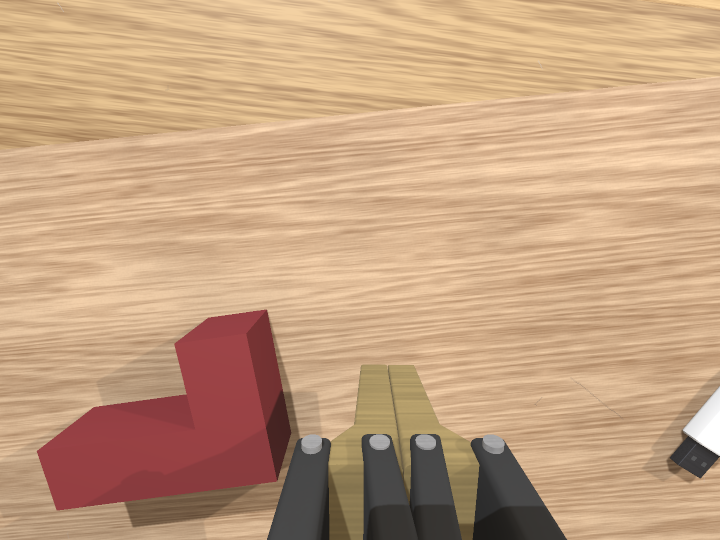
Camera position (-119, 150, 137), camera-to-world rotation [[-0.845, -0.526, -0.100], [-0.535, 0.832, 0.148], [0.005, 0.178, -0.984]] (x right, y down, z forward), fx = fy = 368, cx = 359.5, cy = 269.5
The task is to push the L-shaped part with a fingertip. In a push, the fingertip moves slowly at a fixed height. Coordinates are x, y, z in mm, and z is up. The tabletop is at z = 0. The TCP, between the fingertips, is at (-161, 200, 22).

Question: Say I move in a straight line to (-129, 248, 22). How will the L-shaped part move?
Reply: It slides, and turns clockwise by about 15° (seen from above).

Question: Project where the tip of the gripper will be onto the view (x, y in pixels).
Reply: (235, 459)

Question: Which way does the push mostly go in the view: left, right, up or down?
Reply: left

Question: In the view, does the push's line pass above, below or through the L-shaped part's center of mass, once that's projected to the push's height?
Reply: Below it
